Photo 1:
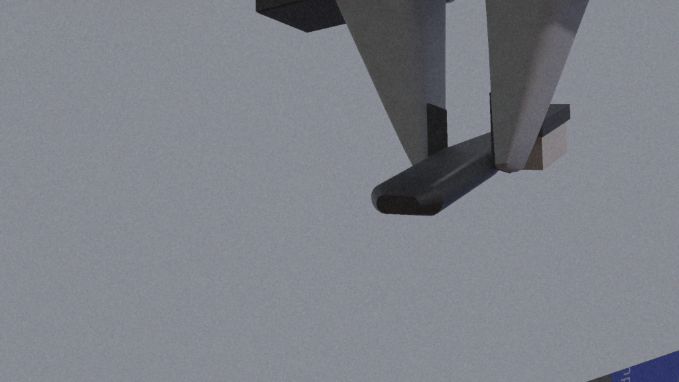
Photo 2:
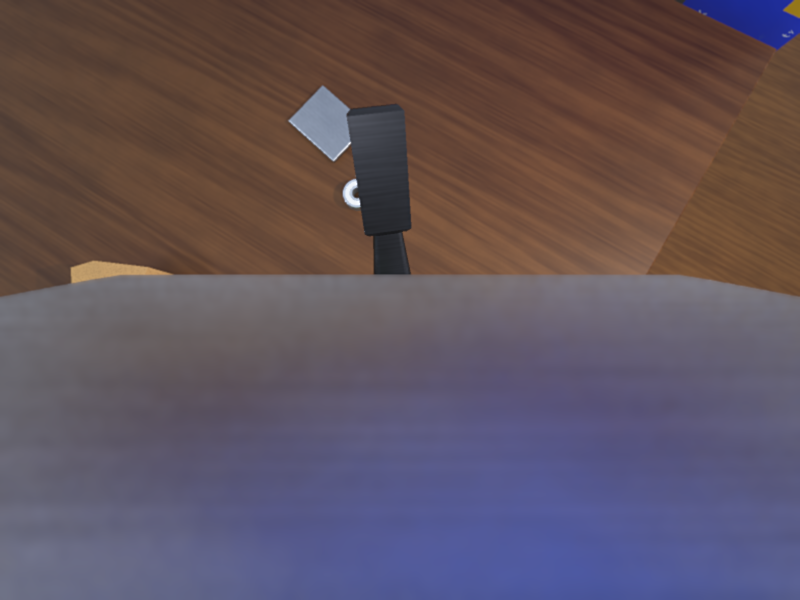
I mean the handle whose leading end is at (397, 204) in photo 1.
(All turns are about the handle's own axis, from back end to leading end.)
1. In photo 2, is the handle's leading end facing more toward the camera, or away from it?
Away
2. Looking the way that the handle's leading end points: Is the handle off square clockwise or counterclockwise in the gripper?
Counterclockwise
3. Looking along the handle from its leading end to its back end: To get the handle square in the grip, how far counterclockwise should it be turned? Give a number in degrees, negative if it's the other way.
9
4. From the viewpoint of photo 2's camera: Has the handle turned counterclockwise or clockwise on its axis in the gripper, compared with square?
Counterclockwise
